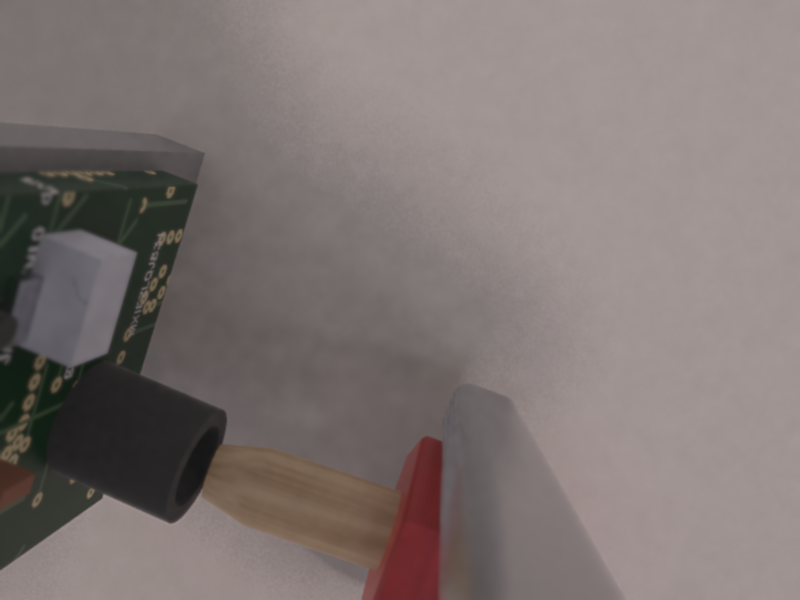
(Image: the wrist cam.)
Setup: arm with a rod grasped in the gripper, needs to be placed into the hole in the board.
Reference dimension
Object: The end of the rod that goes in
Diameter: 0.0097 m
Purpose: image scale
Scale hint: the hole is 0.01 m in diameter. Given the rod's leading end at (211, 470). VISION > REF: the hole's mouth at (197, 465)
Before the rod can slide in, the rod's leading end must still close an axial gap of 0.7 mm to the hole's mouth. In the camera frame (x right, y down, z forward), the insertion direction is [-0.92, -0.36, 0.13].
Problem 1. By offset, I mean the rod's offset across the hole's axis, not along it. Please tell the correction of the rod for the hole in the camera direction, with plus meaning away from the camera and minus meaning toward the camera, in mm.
-4 mm

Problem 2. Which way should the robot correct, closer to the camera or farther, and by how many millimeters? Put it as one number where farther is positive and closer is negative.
-4 mm

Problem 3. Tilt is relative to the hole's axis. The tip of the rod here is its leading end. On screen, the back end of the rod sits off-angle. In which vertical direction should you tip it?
Down

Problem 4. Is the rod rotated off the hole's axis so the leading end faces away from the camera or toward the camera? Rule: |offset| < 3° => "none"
toward
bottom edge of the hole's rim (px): (178, 506)
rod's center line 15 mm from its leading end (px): (330, 511)
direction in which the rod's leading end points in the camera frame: [-0.95, -0.33, -0.02]
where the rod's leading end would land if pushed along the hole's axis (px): (206, 468)
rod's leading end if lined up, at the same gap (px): (202, 468)
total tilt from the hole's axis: 9°
